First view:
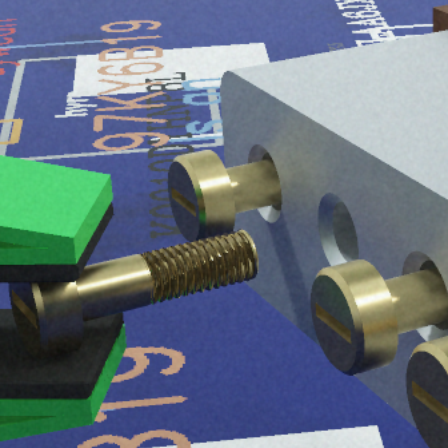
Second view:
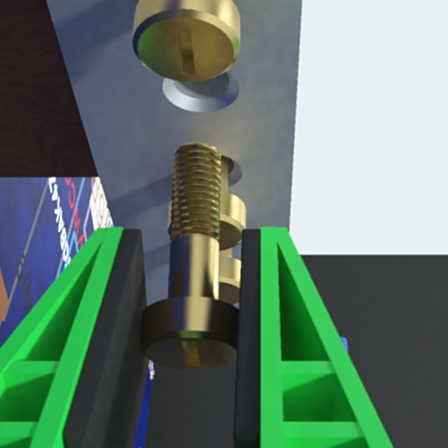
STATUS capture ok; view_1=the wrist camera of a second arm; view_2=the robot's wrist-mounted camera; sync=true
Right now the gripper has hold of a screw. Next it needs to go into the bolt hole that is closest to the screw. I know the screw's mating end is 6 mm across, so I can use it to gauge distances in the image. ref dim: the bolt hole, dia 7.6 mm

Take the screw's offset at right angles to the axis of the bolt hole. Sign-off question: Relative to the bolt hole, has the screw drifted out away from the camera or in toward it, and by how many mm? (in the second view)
In toward the camera, 0.8 mm
